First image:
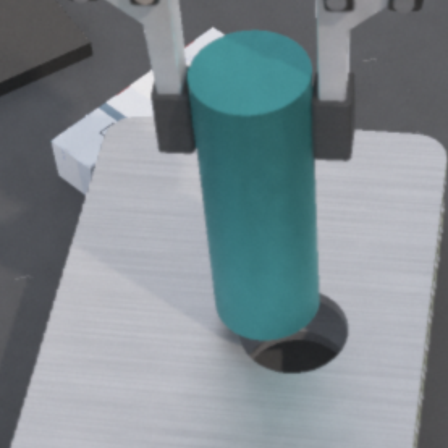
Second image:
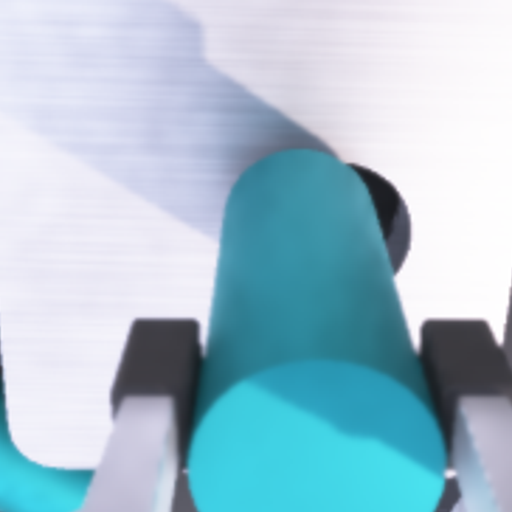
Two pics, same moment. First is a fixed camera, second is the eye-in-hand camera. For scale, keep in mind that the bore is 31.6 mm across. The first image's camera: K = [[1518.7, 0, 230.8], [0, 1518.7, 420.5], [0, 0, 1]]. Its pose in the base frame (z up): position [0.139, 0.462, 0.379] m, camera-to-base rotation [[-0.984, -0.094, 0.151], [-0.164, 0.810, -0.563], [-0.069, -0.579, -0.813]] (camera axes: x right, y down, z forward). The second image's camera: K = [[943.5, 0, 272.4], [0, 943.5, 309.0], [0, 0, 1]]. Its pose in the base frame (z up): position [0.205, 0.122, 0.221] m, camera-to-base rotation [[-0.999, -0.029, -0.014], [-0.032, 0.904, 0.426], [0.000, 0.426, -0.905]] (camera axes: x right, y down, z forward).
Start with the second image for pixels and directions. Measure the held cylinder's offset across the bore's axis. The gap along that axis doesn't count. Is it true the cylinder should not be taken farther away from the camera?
No
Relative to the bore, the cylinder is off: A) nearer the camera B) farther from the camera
A
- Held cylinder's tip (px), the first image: (267, 299)
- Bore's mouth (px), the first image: (293, 330)
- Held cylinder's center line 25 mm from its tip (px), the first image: (262, 240)
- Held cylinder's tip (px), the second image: (298, 222)
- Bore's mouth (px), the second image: (336, 235)
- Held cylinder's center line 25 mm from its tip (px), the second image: (302, 272)
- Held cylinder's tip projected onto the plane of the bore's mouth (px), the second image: (298, 211)
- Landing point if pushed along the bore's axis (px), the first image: (268, 314)
